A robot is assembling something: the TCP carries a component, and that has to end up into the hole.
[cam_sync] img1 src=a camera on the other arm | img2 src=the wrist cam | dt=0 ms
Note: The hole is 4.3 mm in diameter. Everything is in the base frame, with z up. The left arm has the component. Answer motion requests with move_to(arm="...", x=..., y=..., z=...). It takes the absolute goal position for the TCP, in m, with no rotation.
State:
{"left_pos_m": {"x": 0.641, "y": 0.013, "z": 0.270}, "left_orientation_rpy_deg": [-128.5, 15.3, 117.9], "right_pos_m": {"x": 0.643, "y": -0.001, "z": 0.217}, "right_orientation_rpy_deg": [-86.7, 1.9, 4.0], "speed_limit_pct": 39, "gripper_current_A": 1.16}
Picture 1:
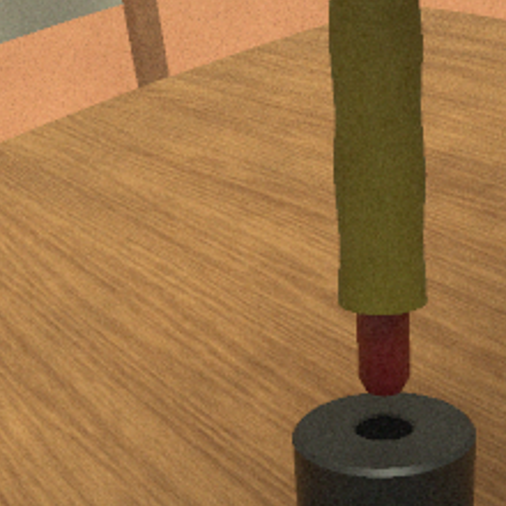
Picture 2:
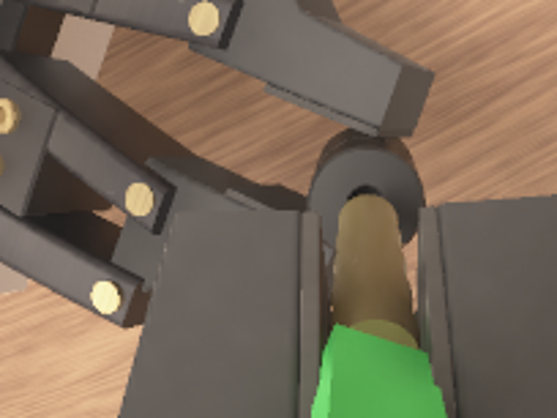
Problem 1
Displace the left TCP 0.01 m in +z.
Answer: move_to(arm="left", x=0.641, y=0.013, z=0.280)
